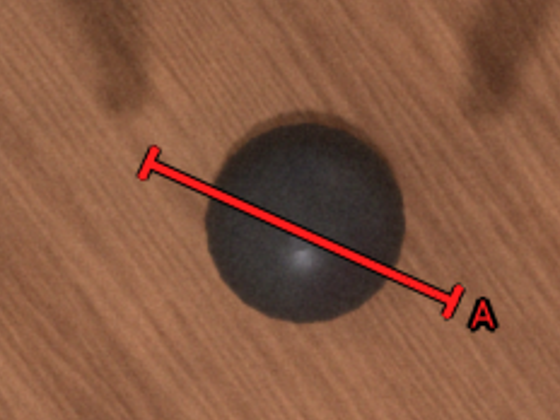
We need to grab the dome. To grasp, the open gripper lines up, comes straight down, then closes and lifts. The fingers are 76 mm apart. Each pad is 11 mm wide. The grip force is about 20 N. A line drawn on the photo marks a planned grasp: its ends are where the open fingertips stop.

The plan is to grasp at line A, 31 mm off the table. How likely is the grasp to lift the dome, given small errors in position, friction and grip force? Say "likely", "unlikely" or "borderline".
unlikely
